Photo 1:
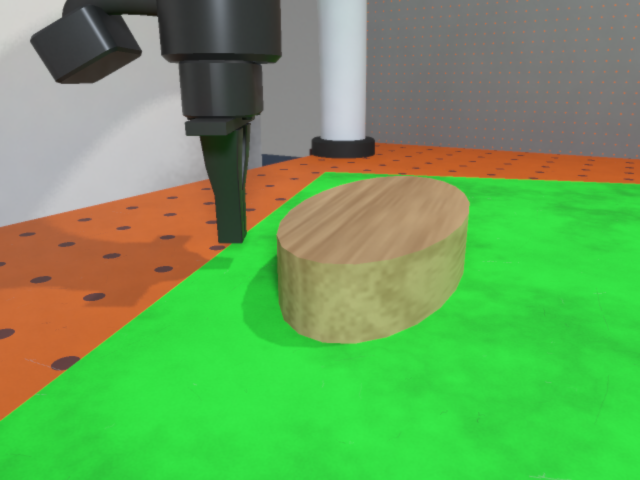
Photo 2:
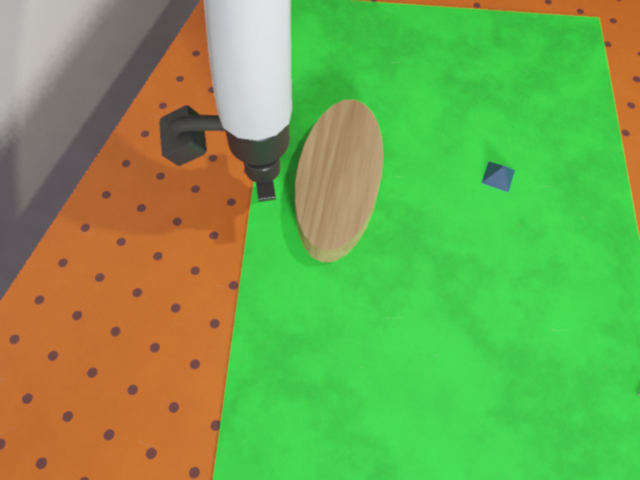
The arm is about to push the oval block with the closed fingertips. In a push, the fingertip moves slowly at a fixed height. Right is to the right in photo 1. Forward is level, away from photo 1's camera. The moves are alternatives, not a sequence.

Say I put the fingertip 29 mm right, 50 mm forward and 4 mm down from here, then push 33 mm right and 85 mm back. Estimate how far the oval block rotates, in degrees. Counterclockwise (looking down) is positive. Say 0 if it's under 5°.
28

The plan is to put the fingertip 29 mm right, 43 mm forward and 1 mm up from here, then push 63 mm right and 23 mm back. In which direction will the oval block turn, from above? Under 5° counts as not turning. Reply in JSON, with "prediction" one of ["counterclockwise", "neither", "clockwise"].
{"prediction": "clockwise"}

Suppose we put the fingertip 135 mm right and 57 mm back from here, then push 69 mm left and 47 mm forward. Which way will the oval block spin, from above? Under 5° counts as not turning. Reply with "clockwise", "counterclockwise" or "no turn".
clockwise
